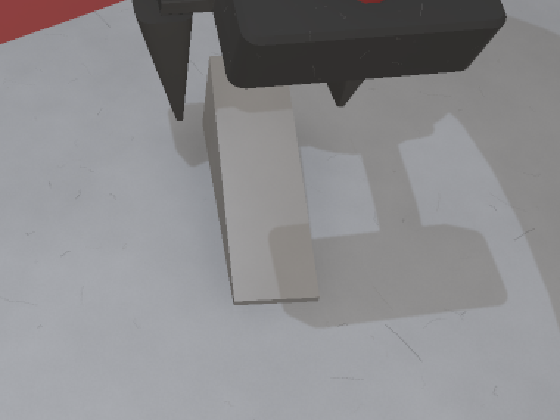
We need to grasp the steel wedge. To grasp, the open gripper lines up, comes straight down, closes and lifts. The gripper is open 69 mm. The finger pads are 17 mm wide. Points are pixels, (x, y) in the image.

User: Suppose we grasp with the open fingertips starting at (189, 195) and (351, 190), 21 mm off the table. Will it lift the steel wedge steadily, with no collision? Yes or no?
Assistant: No
